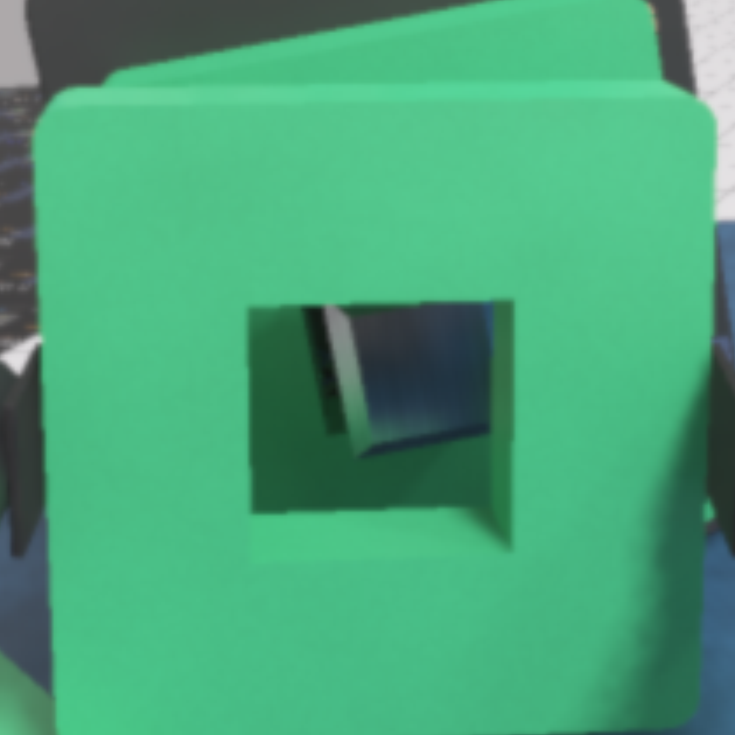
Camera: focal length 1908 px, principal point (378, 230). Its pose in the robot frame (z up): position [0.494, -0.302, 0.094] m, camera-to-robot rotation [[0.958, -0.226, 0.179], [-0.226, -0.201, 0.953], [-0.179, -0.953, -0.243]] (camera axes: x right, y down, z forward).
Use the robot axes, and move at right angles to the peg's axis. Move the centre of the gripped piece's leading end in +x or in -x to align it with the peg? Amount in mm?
+x, 5 mm

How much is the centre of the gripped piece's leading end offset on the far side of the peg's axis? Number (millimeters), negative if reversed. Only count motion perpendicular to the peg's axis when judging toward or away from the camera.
0

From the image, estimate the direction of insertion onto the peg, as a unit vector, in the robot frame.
[0.19, 0.98, 0.00]

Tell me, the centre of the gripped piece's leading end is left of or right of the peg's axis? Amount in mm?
left, 5 mm

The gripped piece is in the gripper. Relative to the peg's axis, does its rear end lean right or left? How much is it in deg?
right, 3.5 deg

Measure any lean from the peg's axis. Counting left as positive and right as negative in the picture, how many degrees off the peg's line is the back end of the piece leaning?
-3.5°

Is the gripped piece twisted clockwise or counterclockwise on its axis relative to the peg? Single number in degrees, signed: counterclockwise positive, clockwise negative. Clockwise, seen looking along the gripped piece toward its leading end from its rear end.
-10.3

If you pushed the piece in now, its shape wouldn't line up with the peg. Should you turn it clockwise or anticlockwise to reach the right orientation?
Turn it anticlockwise.

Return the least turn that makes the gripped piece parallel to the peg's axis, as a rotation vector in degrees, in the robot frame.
[2, 0, -4]
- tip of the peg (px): (426, 369)
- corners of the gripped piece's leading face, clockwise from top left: (43, 88), (682, 78), (666, 670), (66, 695)
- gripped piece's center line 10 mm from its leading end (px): (379, 425)
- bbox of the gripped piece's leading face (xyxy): [43, 78, 682, 695]
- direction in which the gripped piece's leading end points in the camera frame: [-0.09, -0.19, 0.98]
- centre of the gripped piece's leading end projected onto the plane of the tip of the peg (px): (368, 382)
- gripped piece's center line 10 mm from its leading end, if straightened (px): (373, 430)
